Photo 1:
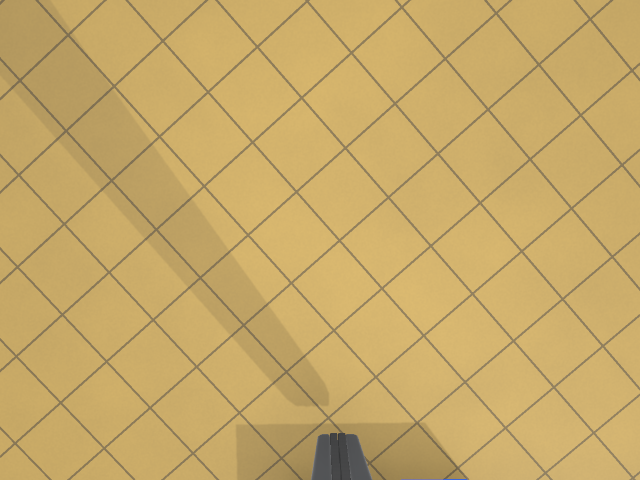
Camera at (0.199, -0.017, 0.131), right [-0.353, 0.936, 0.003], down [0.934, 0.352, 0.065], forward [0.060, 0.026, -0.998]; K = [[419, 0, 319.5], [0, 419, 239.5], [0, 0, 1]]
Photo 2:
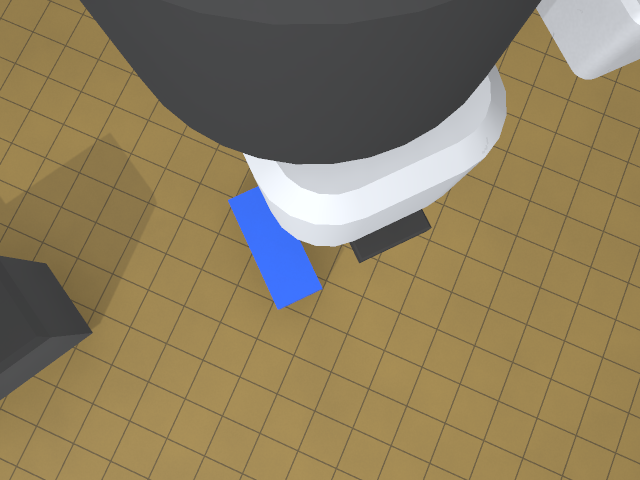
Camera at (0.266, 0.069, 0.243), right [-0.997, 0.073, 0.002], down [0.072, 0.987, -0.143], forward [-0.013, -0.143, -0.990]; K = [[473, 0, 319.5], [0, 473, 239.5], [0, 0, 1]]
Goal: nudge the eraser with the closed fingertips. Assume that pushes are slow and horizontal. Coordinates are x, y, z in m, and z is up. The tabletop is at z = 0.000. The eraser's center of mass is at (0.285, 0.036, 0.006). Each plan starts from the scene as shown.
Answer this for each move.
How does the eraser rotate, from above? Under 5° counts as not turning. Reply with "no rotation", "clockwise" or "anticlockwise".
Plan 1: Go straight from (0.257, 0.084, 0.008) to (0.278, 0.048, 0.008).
no rotation
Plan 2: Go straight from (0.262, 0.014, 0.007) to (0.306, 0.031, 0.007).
anticlockwise
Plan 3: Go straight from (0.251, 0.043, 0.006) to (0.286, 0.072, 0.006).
clockwise
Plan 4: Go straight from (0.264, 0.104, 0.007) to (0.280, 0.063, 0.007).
no rotation
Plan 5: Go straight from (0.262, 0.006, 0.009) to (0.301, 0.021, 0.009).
anticlockwise
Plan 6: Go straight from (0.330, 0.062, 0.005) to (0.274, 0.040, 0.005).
anticlockwise
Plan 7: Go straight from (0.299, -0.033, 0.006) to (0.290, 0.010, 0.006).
no rotation
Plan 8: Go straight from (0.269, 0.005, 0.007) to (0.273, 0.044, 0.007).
clockwise
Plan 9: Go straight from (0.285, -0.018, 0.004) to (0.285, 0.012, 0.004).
no rotation
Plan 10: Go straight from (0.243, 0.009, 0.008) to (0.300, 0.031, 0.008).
anticlockwise
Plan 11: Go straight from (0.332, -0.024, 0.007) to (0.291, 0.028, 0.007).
no rotation
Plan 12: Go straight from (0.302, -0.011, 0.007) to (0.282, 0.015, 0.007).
clockwise
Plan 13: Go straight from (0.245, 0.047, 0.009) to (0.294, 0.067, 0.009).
clockwise
